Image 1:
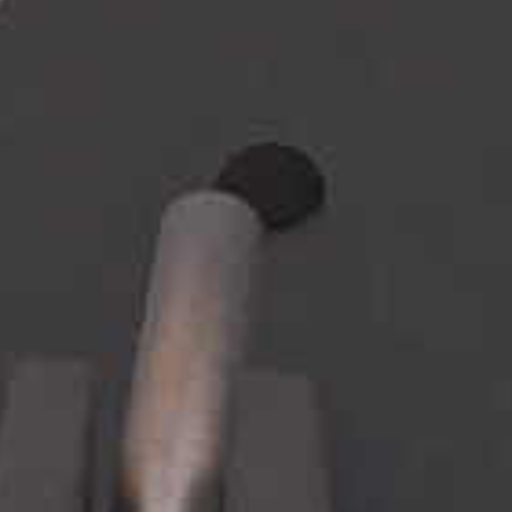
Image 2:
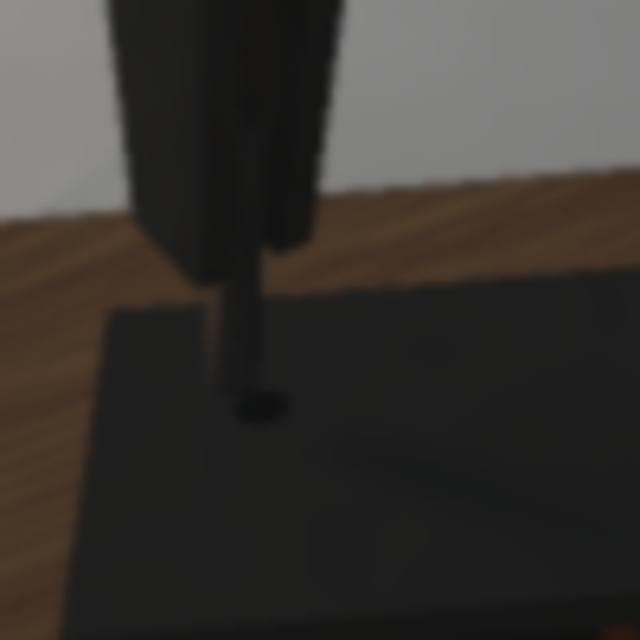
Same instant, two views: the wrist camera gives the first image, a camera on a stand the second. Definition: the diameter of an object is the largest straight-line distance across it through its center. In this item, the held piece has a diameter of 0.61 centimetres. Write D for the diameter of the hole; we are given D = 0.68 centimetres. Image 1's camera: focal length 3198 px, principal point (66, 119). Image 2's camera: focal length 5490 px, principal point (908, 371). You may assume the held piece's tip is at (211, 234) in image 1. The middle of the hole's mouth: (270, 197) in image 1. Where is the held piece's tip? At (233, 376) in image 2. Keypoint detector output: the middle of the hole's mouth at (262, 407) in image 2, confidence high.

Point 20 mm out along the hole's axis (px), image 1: (272, 287)
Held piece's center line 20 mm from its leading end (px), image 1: (178, 449)
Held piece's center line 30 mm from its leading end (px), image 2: (236, 211)
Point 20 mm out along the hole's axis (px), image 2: (237, 263)
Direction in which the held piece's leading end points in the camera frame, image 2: [-0.11, 0.61, 0.78]
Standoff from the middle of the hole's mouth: 6.4 mm
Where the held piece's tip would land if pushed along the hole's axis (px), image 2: (241, 422)
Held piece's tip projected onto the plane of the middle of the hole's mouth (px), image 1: (213, 207)

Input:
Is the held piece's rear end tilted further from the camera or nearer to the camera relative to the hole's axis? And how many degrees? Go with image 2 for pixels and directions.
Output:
Nearer, 19.8 deg

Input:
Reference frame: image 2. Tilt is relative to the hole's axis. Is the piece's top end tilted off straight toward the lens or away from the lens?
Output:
Toward the lens, 19.8 degrees.

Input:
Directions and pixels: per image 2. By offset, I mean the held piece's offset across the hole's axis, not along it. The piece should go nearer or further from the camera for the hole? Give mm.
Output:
Further, 2.3 mm.

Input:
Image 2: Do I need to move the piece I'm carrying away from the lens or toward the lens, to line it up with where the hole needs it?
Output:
I need to move it away from the lens.

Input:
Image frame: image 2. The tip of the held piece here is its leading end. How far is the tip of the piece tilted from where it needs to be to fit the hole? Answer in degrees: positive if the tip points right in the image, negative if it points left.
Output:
-6.5°

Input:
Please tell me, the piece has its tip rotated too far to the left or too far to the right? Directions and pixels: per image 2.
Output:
Too far to the left.

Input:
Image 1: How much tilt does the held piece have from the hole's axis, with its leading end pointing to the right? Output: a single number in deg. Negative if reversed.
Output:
4.2

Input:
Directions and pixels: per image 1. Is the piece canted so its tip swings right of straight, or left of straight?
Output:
Right
